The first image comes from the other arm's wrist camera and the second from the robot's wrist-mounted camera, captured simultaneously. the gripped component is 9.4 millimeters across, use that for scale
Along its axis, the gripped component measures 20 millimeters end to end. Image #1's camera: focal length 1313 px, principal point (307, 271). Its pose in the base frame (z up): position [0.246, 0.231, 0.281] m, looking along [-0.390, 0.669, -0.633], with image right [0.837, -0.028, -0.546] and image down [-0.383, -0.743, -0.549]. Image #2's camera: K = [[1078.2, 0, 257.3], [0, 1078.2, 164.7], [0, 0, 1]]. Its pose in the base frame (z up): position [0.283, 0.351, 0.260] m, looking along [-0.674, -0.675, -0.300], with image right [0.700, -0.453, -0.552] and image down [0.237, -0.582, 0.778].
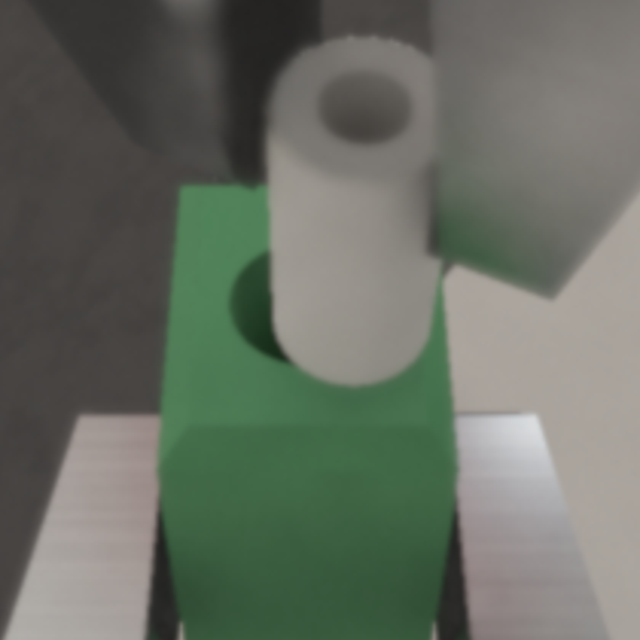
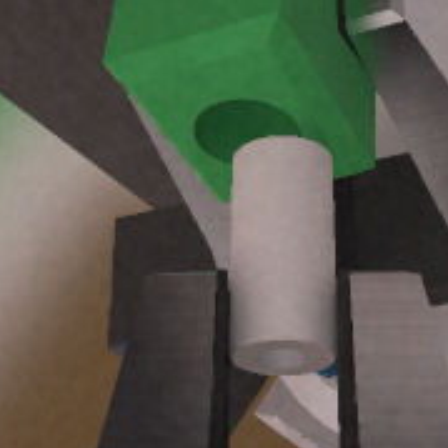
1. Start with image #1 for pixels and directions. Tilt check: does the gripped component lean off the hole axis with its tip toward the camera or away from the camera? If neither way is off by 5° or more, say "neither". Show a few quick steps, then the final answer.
If it were straight, the gripped component would be seen about 39° from end-on
It's seen about 31° from end-on
Its back end leans 39 - 31 = 8° toward the camera, so its tip points away from the camera
Answer: away
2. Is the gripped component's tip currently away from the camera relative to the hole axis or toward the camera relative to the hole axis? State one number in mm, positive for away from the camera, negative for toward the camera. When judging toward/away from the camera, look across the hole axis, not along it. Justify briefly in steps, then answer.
Image #1: tip at (352, 315), hole at (309, 301)
Image #2: tip at (282, 161), hole at (246, 134)
Let g be the gap along the axis, d the offset away from image #1's camera, and s the offset to the right in image #1
s ≈ 2.6 mm
In image #1 it looks -0.9 mm out along the axis: 0.64 g + 0.77 d - 0.02 s = -0.9
In image #2 it looks 2.3 mm out along the axis: 0.78 g - 0.55 d - 0.29 s = 2.3
Solving: g = 2.0 mm, d = -2.7 mm
Answer: -2.7
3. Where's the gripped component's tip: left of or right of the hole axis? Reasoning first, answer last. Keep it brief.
Tip at (352, 315), hole at (309, 301)
Gap along the axis ≈ 2.0 mm
Pushed straight in, it lands at (351, 336)
Its miss has a component of 42.4 px right
Scale that way ≈ 16.07 px/mm
Offset = 42.4 / 16.07 = 2.6 mm
Answer: right
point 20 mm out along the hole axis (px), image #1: (310, 53)
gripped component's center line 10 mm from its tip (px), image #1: (358, 221)
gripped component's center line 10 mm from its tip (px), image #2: (282, 257)
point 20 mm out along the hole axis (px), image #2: (228, 319)
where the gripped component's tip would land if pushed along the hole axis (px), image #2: (283, 145)
